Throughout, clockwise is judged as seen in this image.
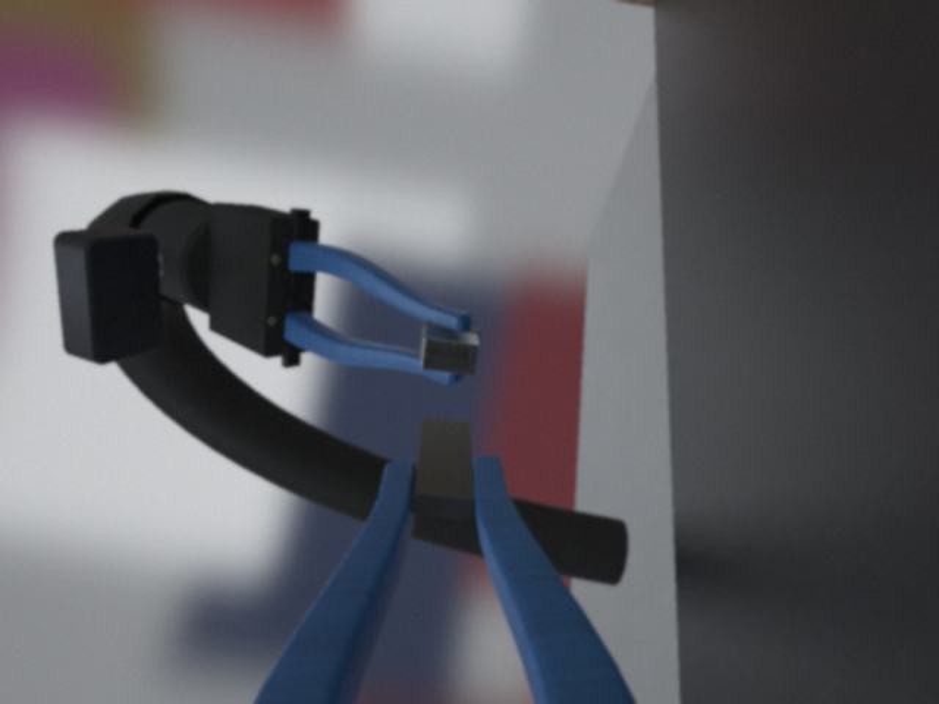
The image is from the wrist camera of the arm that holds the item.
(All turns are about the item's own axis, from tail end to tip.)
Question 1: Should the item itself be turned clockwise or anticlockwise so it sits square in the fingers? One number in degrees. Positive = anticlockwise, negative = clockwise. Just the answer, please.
12
